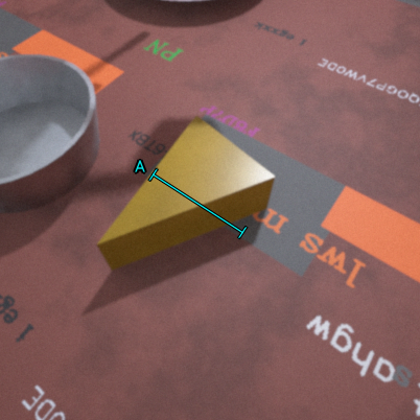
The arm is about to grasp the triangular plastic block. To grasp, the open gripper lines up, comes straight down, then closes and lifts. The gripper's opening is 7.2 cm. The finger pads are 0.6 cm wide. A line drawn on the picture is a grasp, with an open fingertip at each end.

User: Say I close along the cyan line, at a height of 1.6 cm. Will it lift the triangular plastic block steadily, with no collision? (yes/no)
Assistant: yes
